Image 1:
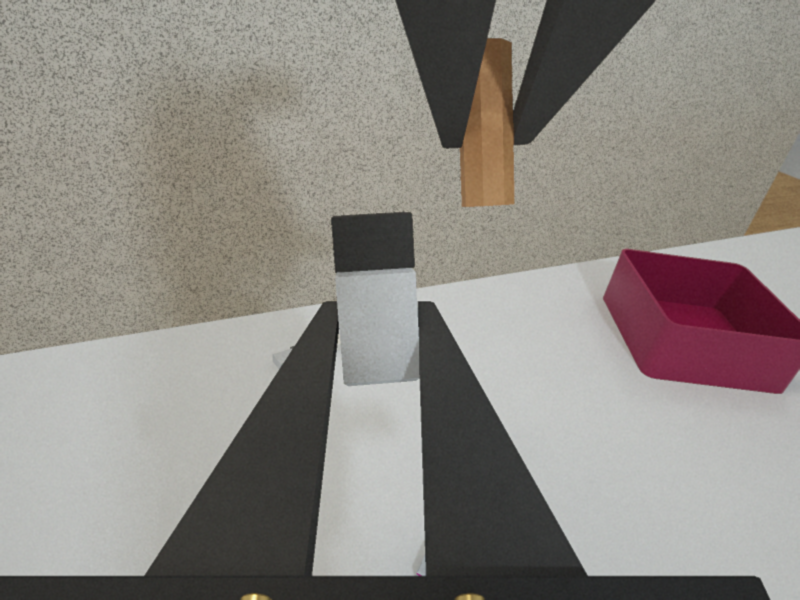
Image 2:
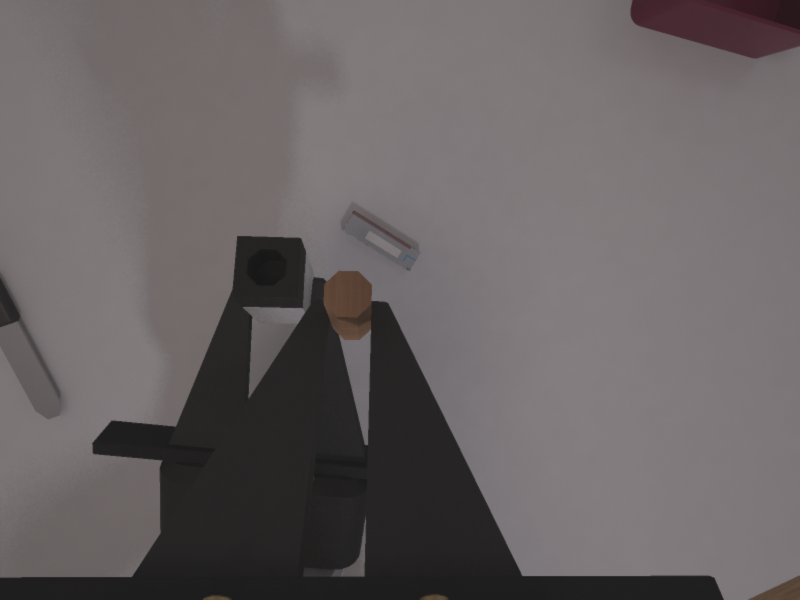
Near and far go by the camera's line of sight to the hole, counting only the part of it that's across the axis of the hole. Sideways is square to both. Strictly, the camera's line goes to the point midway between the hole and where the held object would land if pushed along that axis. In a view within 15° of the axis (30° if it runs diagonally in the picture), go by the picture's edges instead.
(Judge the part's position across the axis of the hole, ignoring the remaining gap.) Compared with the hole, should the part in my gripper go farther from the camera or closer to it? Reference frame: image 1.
It should go farther from the camera.

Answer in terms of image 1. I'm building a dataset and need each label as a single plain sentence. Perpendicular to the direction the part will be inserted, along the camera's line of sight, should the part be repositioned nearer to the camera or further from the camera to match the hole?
It should be repositioned further from the camera.

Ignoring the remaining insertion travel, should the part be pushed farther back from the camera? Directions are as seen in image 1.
Yes.

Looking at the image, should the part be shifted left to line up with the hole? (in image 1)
Yes

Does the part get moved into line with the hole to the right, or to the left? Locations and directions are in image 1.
left

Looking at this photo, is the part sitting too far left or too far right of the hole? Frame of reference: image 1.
It's sitting too far right.
